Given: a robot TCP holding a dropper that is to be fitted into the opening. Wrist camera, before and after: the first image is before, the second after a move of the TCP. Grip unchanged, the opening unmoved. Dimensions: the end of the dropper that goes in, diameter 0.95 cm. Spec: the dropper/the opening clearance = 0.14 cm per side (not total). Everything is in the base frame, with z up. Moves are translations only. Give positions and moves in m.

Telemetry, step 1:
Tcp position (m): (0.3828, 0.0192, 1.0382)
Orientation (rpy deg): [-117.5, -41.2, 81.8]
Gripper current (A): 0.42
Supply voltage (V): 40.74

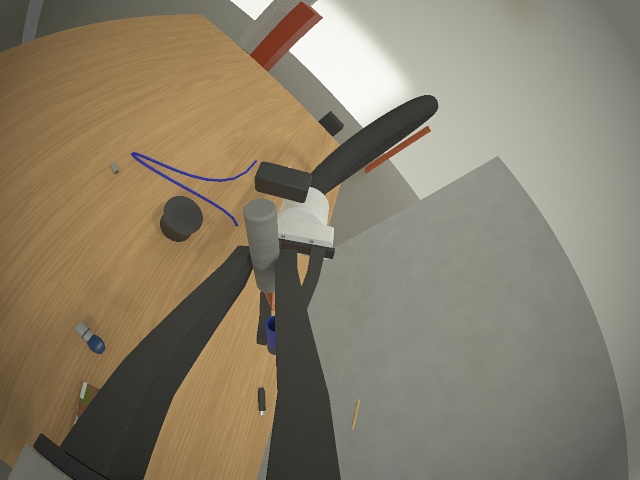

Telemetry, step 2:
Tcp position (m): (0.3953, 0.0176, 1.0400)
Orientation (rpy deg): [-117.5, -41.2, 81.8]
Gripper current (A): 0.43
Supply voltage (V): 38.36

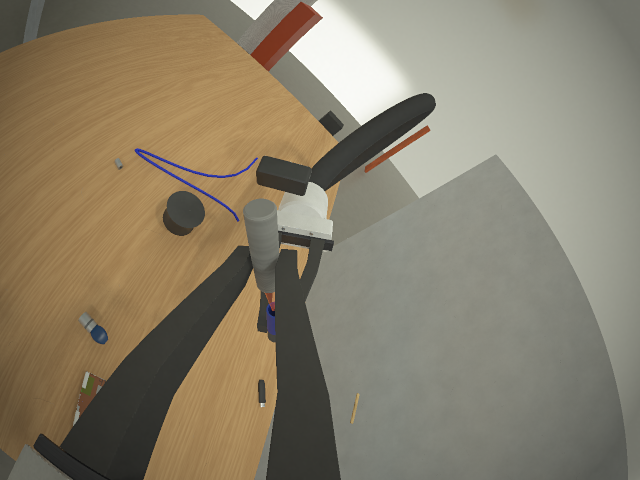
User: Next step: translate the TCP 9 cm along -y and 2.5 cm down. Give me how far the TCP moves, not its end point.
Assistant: (0.0000, -0.0900, -0.0250)
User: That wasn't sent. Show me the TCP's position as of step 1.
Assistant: (0.3828, 0.0192, 1.0382)
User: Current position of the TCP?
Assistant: (0.3953, 0.0176, 1.0400)
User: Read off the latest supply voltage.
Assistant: 38.36 V
